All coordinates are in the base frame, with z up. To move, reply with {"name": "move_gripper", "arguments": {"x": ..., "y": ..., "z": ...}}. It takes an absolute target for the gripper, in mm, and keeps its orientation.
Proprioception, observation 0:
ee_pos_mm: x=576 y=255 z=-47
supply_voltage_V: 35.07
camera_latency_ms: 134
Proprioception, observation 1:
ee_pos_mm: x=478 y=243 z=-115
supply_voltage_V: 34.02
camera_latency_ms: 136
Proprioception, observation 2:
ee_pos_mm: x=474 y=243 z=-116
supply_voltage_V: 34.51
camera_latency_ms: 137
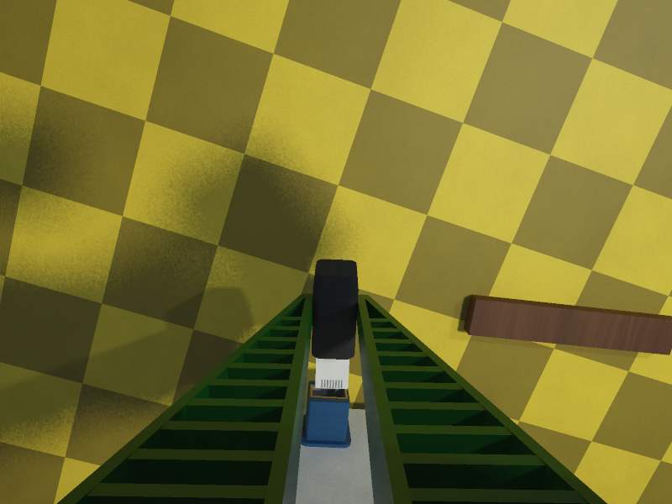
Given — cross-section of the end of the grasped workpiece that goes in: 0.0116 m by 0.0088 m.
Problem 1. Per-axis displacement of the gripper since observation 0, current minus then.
x=-102 y=-12 z=-69
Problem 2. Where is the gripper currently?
x=474 y=243 z=-116
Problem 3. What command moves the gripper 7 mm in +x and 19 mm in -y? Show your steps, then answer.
Now at x=474 y=243 z=-116
Move by x=7 y=-19 z=0
x: 474 + 7 = 481
y: 243 - 19 = 224
z: -116 + 0 = -116
Answer: {"name": "move_gripper", "arguments": {"x": 481, "y": 224, "z": -116}}
